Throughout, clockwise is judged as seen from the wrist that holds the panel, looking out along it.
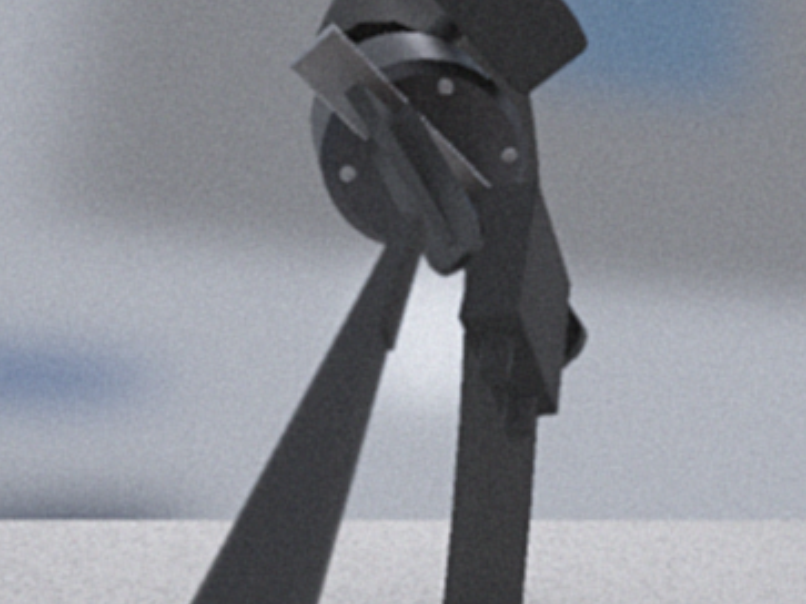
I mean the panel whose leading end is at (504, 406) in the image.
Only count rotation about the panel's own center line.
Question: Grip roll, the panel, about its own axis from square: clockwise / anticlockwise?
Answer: anticlockwise
